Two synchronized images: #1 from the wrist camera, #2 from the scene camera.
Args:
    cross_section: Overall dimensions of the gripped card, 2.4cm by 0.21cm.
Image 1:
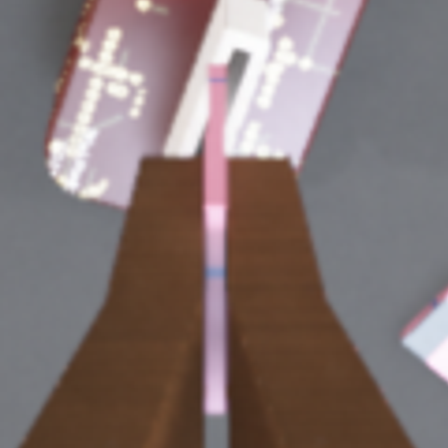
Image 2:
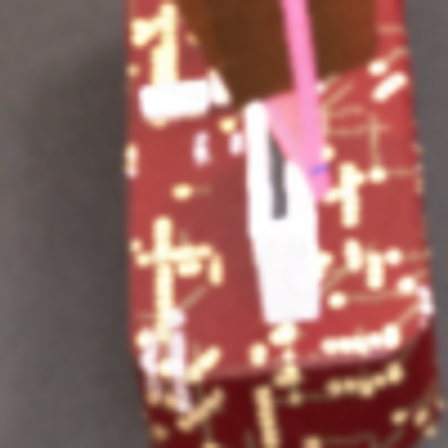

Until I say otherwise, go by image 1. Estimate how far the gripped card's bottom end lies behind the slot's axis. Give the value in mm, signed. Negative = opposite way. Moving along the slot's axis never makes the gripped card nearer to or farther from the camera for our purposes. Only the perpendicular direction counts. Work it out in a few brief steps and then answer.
Image 1: leading end at (217, 153), slot at (210, 138)
Image 2: leading end at (281, 128), slot at (275, 144)
Let g be the gap along the axis, d the offset away from image 1's camera, and s the offset to the right in image 1
s ≈ 0.8 mm
In image 1 it looks 1.8 mm out along the axis: 0.45 g + 0.89 d = 1.8
In image 2 it looks 1.7 mm out along the axis: 0.72 g - 0.67 d + 0.19 s = 1.7
Solving: g = 2.7 mm, d = 0.6 mm
=> 0.6

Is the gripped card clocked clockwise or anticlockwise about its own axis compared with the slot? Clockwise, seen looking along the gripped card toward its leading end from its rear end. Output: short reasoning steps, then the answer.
Across its leading end, its midline runs from (208, 153) to (225, 153)
Matched to the slot, that would run from (208, 150) to (225, 155)
So it's rolled about 19° anticlockwise
=> anticlockwise

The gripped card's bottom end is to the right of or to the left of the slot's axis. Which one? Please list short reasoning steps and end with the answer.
Leading end at (217, 153), slot at (210, 138)
Gap along the axis ≈ 2.7 mm
Pushed straight in, it lands at (217, 142)
Its miss has a component of 6.5 px to the right
Scale that way ≈ 8.29 px/mm
Offset = 6.5 / 8.29 = 0.8 mm
=> right

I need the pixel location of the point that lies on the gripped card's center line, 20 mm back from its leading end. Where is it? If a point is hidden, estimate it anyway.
(216, 246)

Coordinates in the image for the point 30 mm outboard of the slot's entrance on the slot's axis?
(210, 271)

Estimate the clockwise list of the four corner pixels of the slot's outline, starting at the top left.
(233, 45), (254, 51), (188, 228), (167, 221)

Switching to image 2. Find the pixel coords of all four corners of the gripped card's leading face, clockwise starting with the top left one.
(233, 63), (251, 56), (331, 195), (313, 202)

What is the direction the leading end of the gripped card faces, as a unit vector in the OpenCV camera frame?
[0.00, 0.74, 0.67]

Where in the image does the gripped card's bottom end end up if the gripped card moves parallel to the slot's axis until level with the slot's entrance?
(284, 145)

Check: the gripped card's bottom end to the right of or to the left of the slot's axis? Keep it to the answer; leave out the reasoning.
right

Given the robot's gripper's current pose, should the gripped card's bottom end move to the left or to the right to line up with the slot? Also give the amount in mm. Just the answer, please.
0.9 mm left
